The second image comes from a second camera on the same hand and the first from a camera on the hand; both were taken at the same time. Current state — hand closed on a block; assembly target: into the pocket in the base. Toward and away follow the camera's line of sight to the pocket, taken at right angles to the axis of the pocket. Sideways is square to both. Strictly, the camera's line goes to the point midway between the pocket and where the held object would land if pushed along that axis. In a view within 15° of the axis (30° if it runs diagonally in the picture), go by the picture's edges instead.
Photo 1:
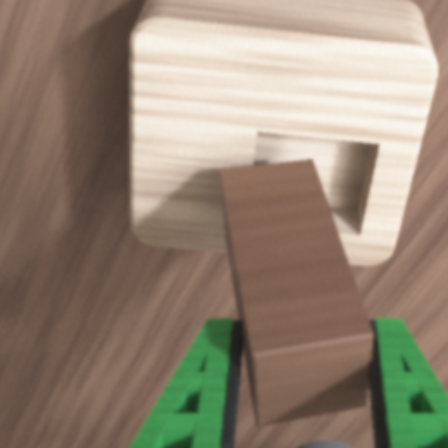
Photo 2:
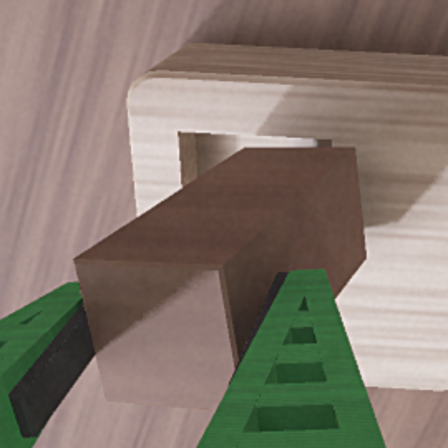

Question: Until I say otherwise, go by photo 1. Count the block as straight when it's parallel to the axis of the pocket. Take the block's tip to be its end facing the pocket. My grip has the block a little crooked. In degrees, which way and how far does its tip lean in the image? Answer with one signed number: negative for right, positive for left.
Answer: 12°
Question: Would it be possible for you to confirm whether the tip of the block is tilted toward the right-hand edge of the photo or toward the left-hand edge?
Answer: It is tilted toward the left-hand edge.
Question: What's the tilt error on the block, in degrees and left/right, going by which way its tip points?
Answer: 12° left
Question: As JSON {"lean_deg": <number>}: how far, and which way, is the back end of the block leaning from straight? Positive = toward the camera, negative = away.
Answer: {"lean_deg": -2}
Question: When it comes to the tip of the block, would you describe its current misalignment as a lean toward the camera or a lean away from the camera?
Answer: Toward
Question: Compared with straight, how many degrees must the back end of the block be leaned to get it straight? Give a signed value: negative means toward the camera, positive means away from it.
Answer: -2°
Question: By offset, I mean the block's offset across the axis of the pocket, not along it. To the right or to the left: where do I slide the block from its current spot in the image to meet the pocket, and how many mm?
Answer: To the right, 9 mm
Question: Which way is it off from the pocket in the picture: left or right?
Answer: Left
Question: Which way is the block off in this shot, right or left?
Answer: It's off to the left.
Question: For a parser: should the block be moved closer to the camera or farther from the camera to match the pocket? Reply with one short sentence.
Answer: It should be moved closer to the camera.
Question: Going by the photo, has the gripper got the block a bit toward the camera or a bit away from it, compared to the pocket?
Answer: A bit away from the camera, 2 mm.
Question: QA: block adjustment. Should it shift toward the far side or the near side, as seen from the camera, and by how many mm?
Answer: Near side, 2 mm
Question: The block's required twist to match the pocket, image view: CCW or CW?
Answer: CW
